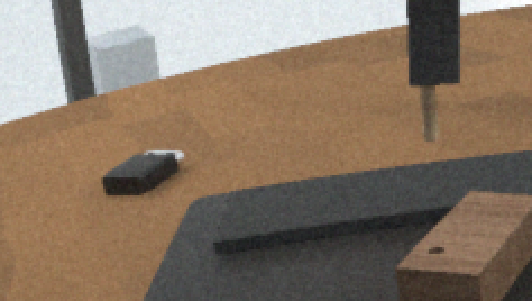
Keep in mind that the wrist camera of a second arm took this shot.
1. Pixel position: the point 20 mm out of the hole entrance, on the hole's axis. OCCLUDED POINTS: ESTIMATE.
(430,194)
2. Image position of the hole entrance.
(436,250)
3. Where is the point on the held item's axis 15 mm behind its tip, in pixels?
(427,93)
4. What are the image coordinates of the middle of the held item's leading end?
(431,139)
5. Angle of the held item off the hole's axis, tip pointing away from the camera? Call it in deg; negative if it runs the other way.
0.5
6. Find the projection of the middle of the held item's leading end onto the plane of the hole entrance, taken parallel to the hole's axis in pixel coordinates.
(441,251)
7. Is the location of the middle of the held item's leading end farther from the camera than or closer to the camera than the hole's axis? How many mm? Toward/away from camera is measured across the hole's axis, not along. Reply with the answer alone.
Closer, 1.6 mm
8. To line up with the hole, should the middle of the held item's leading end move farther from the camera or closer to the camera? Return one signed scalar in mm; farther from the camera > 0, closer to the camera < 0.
1.6
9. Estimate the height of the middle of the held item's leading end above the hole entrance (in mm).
39.3 mm
